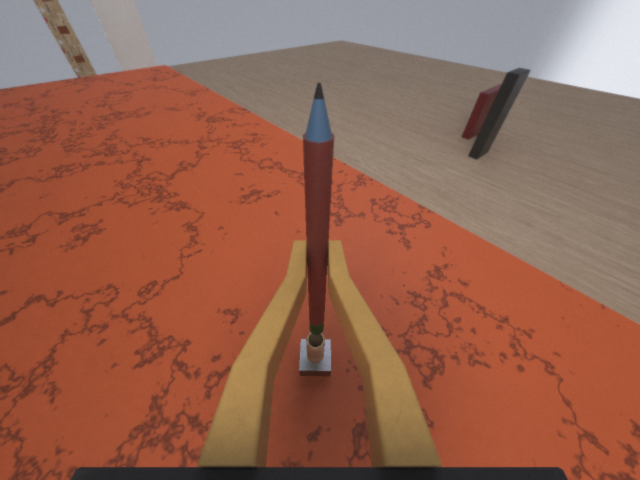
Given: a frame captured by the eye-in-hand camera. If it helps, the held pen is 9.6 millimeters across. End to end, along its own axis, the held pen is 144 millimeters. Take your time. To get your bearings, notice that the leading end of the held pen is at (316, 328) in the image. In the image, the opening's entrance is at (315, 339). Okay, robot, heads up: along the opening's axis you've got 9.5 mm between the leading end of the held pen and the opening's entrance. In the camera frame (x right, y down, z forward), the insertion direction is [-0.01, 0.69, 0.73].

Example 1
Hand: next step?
Move the held pen 0.5 mm left and 3.3 mm closer to the camera. Then push it straight in.
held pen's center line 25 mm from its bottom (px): (316, 310)
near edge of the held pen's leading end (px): (316, 334)
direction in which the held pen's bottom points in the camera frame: [0.00, 0.69, 0.73]
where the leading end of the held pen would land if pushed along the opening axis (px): (316, 335)
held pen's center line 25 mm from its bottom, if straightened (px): (317, 310)
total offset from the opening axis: 3.3 mm
